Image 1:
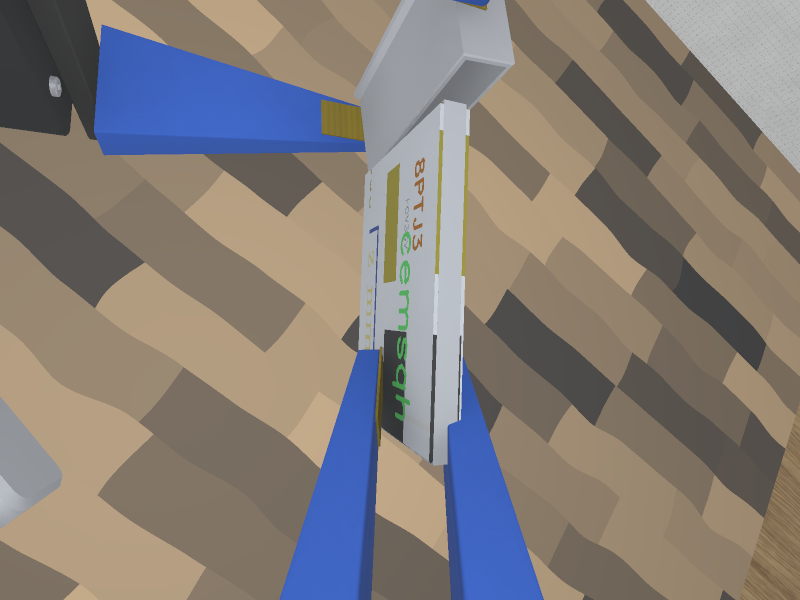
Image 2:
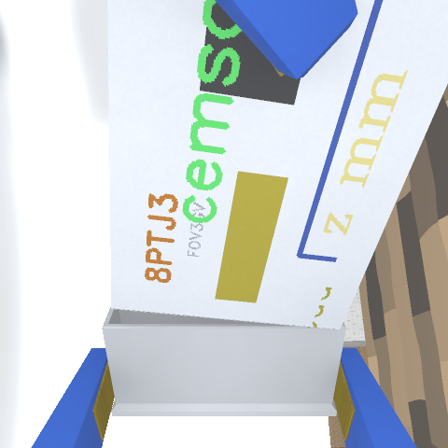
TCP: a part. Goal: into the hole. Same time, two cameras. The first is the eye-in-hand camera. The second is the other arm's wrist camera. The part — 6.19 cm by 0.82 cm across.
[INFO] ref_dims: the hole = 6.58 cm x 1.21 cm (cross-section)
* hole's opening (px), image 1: (427,131)
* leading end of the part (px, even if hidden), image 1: (407,145)
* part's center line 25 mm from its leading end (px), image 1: (404,225)
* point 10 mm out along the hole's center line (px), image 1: (431,161)
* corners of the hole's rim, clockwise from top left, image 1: (465,59), (506,67), (403,176), (373,174)
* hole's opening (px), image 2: (223,311)
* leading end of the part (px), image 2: (227,312)
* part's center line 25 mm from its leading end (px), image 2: (244,235)
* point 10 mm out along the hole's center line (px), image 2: (223,282)
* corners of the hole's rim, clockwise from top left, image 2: (117,300), (330,300), (339,323), (108,323)
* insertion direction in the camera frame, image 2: [0.00, 0.85, 0.52]
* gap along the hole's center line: 4.8 mm
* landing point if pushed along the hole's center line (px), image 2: (227,326)
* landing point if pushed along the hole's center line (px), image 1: (405,130)
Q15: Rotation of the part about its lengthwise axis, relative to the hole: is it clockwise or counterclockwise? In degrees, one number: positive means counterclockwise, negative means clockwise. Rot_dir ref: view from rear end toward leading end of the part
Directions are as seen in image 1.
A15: 2.1
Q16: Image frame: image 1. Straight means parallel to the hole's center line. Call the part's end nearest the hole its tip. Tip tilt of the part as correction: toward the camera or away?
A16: As correction, the tip should be tilted 4.8° away from the camera.
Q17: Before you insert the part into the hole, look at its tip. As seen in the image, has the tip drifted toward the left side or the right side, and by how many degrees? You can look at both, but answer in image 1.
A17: The right side, 9.3 degrees
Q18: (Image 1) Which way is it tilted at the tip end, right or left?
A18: right
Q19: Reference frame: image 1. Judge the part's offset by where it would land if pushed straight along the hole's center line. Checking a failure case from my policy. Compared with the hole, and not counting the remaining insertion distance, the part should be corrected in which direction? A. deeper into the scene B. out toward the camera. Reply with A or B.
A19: A
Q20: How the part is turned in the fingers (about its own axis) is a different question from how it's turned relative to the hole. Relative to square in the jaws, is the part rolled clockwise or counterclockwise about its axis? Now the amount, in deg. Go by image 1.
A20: 22.6° clockwise
